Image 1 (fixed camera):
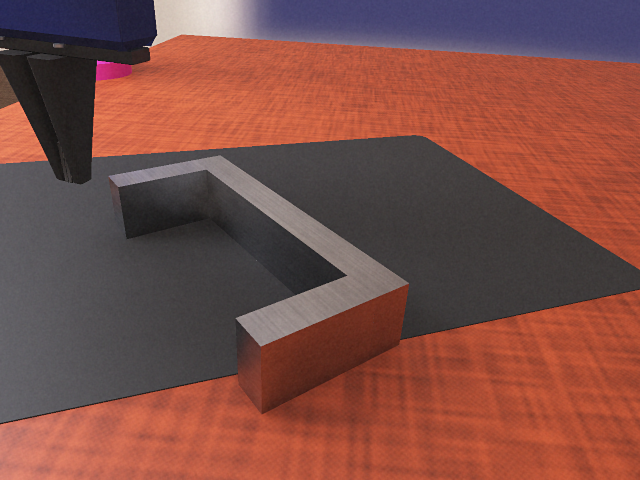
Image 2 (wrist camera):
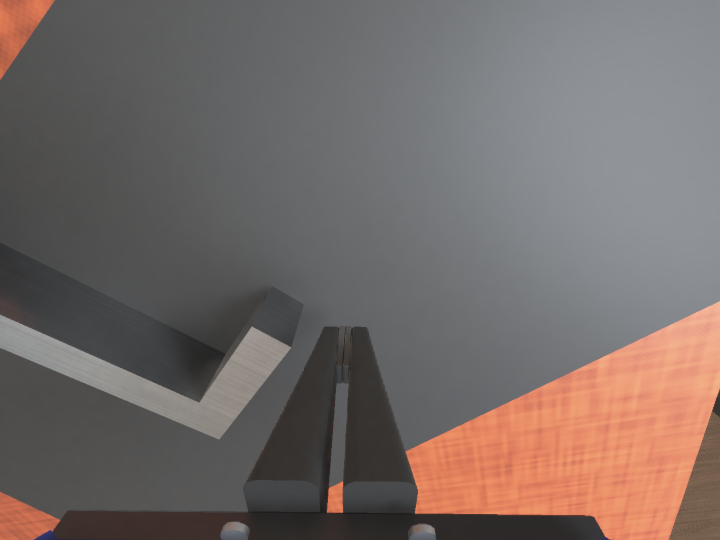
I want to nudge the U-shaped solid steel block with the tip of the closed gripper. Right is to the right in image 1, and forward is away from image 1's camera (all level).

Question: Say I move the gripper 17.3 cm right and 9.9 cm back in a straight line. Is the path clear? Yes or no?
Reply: No
